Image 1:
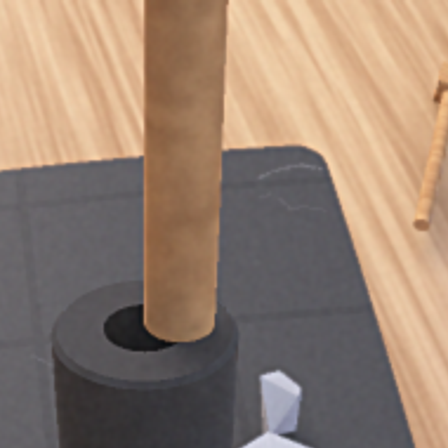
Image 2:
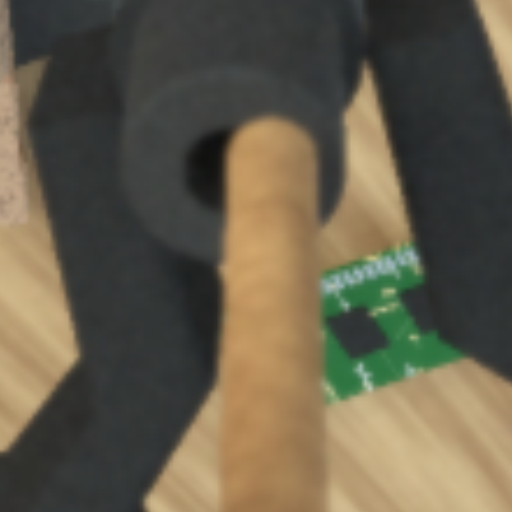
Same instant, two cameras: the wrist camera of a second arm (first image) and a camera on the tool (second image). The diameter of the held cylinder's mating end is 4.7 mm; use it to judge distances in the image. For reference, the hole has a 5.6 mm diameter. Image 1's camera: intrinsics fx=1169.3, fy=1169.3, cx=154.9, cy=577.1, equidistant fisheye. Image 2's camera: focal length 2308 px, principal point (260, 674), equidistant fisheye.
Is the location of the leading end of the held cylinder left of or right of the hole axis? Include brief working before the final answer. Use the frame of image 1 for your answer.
Tip at (179, 321), hole at (144, 327)
Gap along the axis ≈ 0.2 mm
Pushed straight in, it lands at (179, 323)
Its miss has a component of 34.5 px right
Scale that way ≈ 15.02 px/mm
Offset = 34.5 / 15.02 = 2.3 mm
So: Right
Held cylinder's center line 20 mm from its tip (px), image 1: (185, 40)
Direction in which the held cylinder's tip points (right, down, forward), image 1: [-0.01, 0.68, 0.73]
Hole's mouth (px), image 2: (233, 171)
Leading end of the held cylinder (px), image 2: (271, 157)
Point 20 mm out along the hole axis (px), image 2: (226, 372)
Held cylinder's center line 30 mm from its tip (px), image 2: (274, 481)
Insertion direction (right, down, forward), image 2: [0.01, -0.66, 0.75]
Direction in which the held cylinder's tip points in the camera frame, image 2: [0.00, -0.66, 0.75]
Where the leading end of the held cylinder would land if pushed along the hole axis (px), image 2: (271, 155)
